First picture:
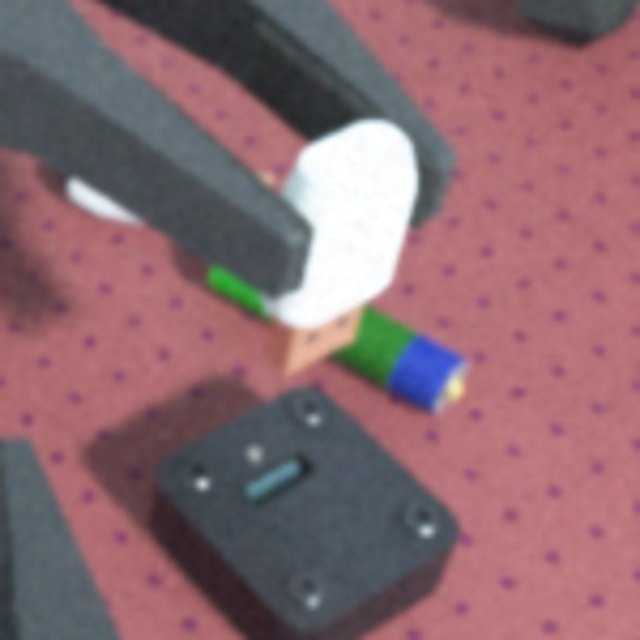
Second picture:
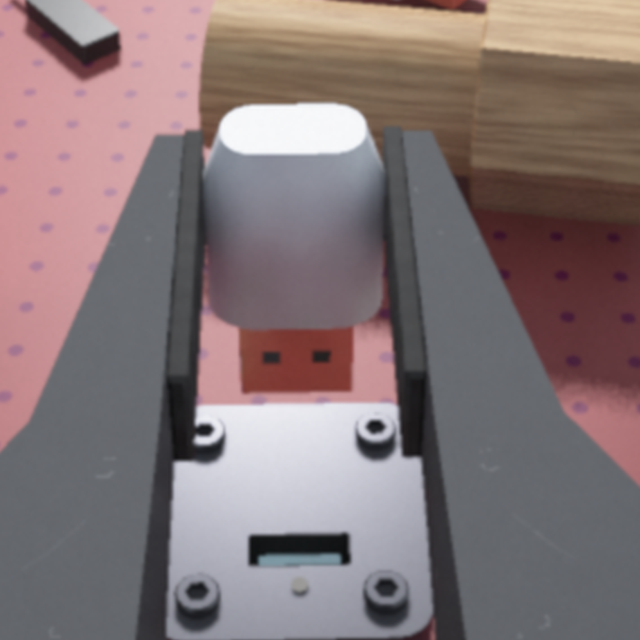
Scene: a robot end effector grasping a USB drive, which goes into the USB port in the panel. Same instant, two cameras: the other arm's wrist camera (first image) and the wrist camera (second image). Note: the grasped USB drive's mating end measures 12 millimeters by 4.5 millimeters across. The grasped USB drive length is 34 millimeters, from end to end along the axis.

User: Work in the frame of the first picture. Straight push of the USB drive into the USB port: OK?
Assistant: Yes. It's lined up and straight, so guide it straight in.
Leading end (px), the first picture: x=308, y=347
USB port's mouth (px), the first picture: x=276, y=478
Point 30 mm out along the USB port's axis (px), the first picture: x=309, y=343
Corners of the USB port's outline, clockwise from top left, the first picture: x=234, y=485, x=297, y=449, x=319, y=470, x=255, y=507
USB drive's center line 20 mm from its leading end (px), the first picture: x=334, y=241
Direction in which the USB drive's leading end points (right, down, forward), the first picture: [0.01, 0.64, 0.77]
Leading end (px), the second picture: x=296, y=379
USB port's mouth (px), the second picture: x=299, y=549
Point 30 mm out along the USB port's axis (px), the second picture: x=296, y=373
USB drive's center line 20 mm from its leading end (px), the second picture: x=294, y=240
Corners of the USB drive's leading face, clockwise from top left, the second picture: x=241, y=364, x=351, y=362, x=352, y=393, x=241, y=395
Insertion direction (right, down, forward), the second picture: [0.00, 0.80, 0.59]
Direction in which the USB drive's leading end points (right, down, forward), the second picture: [0.00, 0.80, 0.59]
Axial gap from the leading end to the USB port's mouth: 29 mm
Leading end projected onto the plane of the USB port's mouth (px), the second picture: x=299, y=549
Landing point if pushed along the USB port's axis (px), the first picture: x=276, y=478
